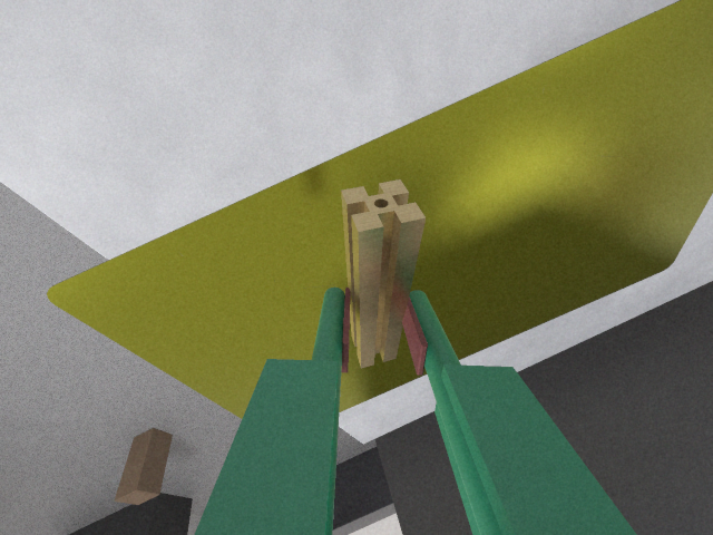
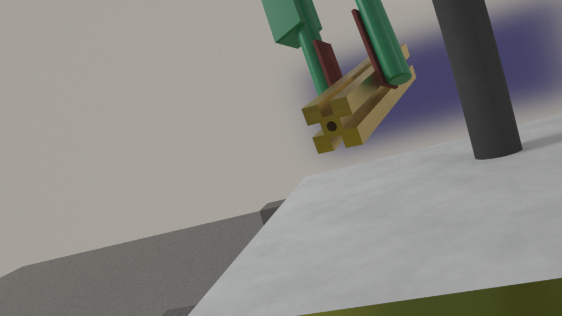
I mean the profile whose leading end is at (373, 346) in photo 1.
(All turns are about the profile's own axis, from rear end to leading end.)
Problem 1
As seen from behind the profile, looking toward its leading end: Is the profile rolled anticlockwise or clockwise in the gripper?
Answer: anticlockwise

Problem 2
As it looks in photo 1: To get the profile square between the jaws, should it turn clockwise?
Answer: yes
